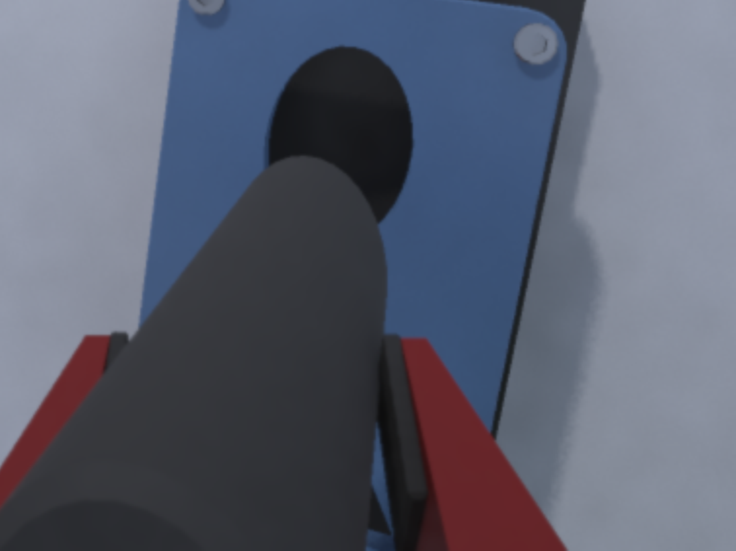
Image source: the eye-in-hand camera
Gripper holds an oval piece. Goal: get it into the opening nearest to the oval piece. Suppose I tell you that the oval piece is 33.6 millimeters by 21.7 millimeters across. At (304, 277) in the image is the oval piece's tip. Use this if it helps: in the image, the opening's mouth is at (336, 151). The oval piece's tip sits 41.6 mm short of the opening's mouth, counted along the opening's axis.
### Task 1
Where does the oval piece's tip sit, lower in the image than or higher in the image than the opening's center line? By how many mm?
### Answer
lower, 8 mm
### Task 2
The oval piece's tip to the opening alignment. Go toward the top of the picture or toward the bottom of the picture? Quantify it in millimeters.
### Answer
up, 8 mm
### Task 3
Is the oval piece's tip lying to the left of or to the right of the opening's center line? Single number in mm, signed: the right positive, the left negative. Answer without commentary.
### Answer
0
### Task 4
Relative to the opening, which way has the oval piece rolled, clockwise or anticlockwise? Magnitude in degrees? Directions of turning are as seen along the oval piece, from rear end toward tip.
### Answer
anticlockwise, 8°
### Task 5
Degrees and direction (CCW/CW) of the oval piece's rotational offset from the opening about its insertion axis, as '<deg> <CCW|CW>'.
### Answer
8 CCW
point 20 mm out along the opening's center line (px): (325, 177)
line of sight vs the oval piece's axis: 22°
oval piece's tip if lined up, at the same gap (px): (308, 216)
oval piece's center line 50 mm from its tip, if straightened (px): (220, 512)
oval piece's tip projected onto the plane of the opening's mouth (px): (333, 196)
